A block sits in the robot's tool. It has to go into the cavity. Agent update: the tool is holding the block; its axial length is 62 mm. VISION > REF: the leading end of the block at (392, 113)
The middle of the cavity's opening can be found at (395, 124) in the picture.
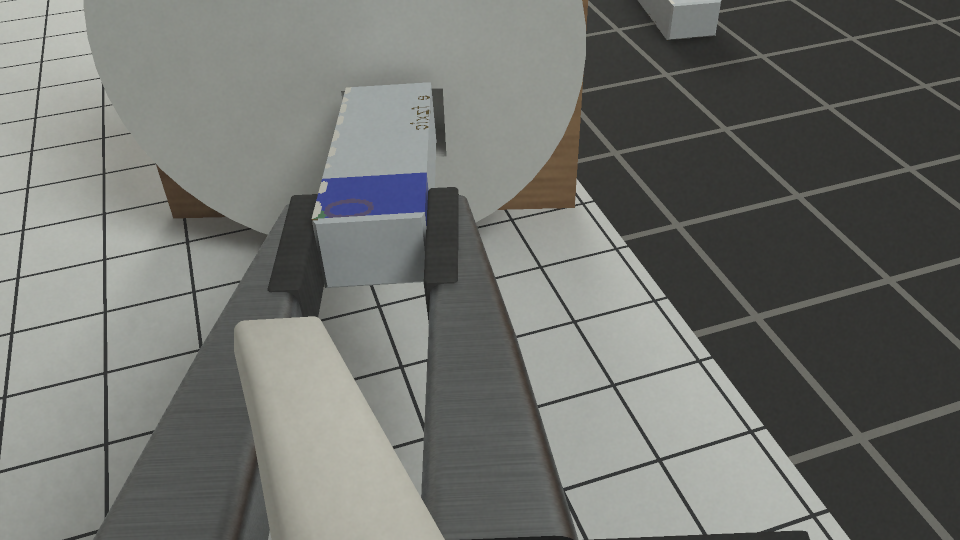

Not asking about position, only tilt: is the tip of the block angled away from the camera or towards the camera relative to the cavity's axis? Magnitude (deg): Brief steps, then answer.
Tip at (392, 113)
50 mm back along its center line: (377, 219)
If it were straight, that would be at (376, 243)
The difference has a component of 22.4 px towards the camera
At about 3.99 px/mm, that's 22.4 / 3.99 = 5.6 mm
Its tail end leans asin(5.6 / 50) = 6° that way, so its tip points away from the camera
=> 6° away

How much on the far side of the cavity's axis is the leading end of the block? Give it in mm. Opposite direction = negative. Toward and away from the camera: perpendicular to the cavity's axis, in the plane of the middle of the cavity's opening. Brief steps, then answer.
Tip at (392, 113), cavity at (395, 124)
Gap along the axis ≈ 4.5 mm
Pushed straight in, it lands at (393, 104)
Its miss has a component of 20.3 px towards the camera
Scale that way ≈ 3.5 px/mm
Offset = 20.3 / 3.5 = 5.8 mm
=> -5.8

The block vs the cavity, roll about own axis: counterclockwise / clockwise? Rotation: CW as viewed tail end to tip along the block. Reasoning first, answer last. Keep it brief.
Across its tip, its midline runs from (353, 115) to (430, 110)
Matched to the cavity, that would run from (353, 114) to (430, 112)
So it's rolled about 2° counterclockwise
=> counterclockwise
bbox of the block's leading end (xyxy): [349, 84, 433, 141]
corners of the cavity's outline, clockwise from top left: (341, 90), (442, 88), (446, 156), (350, 159)
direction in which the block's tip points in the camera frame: [-0.03, -0.56, 0.83]
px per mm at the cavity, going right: 4.0
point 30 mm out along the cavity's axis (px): (387, 194)
